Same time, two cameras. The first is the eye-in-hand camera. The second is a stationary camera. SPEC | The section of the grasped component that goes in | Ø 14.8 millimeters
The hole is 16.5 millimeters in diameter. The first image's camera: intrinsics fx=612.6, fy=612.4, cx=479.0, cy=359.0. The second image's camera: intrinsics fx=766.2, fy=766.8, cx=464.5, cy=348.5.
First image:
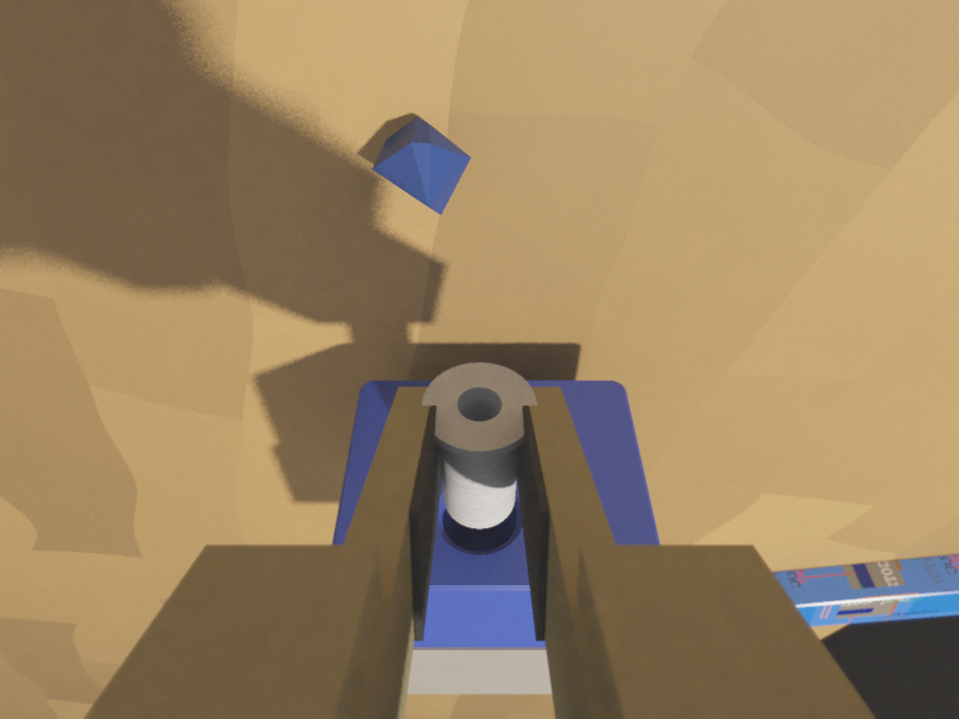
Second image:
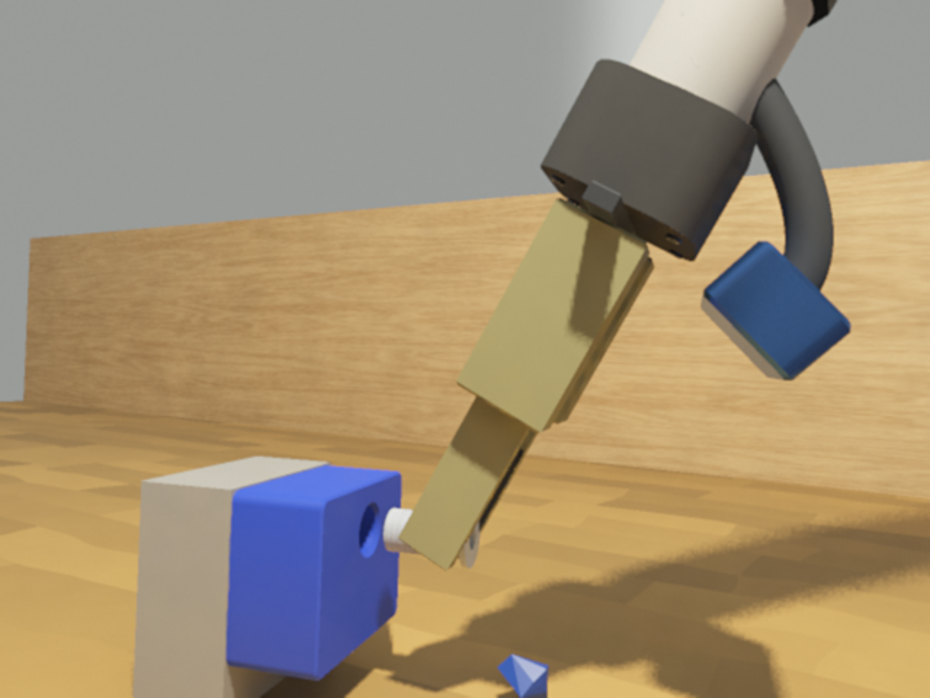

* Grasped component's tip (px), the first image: x=479, y=496
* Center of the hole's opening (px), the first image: x=479, y=513
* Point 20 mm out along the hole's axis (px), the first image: x=479, y=460
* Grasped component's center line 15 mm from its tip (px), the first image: x=479, y=453
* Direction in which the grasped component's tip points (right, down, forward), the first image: [0.00, 0.70, 0.72]
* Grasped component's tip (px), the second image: x=391, y=529
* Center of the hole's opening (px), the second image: x=370, y=529
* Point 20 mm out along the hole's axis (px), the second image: x=423, y=535
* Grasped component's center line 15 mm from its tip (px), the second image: x=432, y=534
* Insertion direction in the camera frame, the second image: [-0.96, -0.03, 0.28]
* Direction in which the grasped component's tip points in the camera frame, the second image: [-0.96, -0.04, 0.28]
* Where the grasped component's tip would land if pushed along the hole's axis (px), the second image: x=370, y=527
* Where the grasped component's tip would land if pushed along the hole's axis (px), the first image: x=479, y=516

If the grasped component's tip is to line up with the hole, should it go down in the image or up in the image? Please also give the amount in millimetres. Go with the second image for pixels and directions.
0.8 mm down
